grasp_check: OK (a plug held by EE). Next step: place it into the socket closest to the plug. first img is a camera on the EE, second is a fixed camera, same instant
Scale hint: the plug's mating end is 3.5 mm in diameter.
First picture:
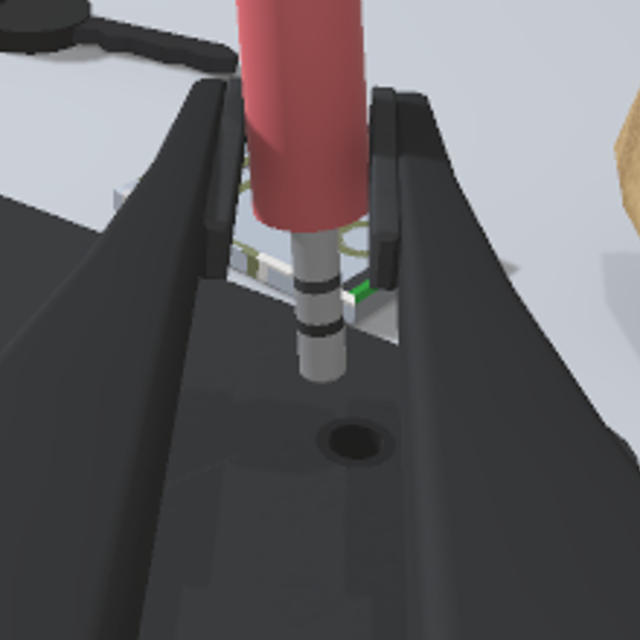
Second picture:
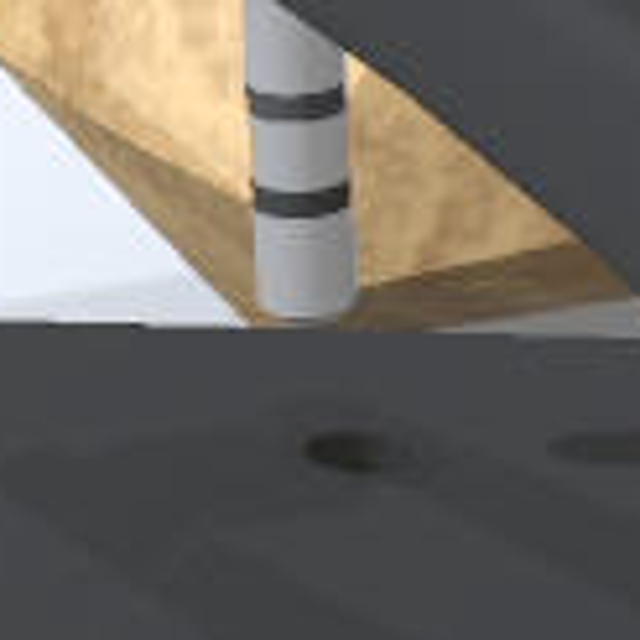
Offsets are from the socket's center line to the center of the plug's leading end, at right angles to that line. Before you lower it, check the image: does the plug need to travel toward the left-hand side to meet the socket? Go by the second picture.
No
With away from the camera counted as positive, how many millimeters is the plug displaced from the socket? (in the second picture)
-1.6 mm
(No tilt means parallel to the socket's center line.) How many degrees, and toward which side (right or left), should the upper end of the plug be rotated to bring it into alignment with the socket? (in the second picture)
7° to the right
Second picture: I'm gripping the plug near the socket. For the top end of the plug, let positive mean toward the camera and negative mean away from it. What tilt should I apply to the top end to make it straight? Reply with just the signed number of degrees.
-3
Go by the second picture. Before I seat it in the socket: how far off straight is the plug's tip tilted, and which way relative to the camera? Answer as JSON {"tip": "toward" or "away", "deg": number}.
{"tip": "away", "deg": 3}
